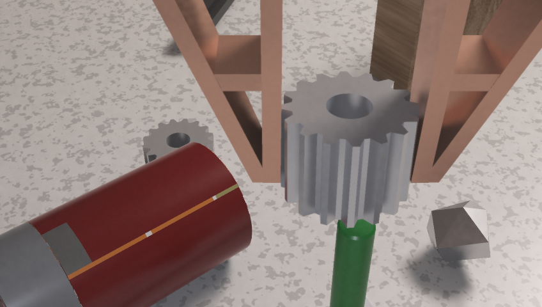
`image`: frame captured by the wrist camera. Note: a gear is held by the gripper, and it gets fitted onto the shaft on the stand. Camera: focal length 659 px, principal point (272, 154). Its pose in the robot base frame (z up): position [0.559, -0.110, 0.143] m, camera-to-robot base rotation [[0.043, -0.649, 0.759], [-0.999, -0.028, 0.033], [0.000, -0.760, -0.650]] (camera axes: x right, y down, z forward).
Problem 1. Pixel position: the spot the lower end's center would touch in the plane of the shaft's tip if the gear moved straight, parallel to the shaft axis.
(340, 223)
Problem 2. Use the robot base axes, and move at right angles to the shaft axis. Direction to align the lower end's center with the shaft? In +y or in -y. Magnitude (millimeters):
3 mm -y
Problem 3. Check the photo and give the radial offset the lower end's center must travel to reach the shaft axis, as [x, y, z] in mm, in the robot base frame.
[-0.1, -2.9, 0.0]
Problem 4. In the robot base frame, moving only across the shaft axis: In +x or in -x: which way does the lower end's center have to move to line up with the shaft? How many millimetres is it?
0 mm
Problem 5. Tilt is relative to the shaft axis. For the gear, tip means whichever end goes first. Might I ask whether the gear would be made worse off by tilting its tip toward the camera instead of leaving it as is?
Yes
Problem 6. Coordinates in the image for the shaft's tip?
(356, 224)
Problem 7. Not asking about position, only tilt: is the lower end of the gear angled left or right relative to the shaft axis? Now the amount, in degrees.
1° right
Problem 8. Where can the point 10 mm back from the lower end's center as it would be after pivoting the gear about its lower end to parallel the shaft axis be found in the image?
(348, 138)
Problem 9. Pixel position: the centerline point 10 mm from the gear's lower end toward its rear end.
(347, 136)
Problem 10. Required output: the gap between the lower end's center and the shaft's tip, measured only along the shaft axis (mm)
10
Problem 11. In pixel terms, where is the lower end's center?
(344, 184)
